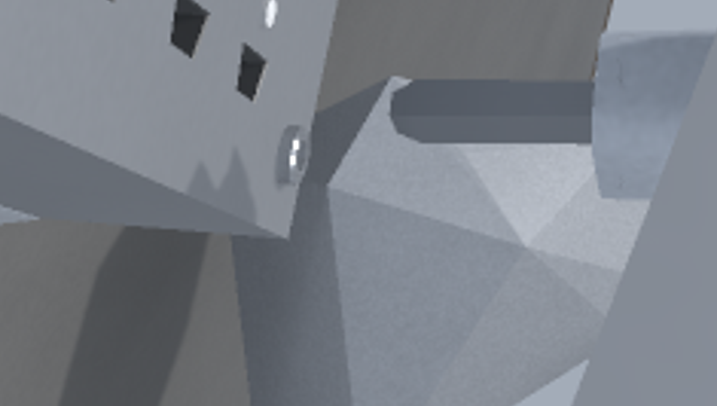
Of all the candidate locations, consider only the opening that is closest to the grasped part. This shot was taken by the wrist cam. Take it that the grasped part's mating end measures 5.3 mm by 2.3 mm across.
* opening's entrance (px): [251, 74]
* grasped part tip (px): [394, 114]
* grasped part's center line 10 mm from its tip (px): [540, 114]
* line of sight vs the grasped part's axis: 75 deg
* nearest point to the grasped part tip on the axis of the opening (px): [398, 87]
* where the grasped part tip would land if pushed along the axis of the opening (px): [246, 101]
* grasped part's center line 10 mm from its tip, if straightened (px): [540, 126]
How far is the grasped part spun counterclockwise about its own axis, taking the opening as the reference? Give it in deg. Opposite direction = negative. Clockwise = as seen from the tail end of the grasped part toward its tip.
-18
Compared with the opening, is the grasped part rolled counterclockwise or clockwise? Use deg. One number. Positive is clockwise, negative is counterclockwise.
18
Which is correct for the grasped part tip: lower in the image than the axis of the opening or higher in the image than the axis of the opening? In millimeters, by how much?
lower, 1.8 mm
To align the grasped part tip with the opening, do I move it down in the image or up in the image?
up
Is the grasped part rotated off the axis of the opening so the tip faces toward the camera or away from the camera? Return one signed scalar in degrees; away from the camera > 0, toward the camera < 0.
2
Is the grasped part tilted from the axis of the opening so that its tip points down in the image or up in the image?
down
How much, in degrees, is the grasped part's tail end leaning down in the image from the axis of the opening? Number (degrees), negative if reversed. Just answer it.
-5
